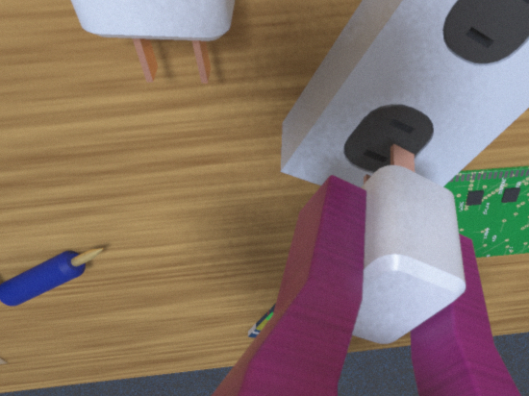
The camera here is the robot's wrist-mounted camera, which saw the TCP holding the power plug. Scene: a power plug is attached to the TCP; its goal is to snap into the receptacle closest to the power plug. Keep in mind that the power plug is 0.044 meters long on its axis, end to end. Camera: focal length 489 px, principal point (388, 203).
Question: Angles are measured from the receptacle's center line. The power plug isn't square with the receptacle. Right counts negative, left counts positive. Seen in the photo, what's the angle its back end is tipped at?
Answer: 6°
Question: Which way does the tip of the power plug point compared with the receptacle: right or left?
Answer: Right
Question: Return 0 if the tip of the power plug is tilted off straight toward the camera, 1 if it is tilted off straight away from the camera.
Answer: 1
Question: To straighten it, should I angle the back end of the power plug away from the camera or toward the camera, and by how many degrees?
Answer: Away from the camera, 4 degrees
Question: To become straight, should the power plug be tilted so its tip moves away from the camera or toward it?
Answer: It should be tilted so its tip moves toward the camera.
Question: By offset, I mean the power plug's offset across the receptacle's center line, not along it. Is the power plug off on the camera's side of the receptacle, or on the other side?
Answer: the other side
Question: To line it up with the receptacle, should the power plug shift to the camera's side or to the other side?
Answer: the camera's side
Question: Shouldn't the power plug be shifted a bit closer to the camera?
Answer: Yes
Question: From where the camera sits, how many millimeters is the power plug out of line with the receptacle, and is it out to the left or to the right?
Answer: 1.0 mm, to the left
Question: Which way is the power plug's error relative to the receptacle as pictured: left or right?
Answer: Left
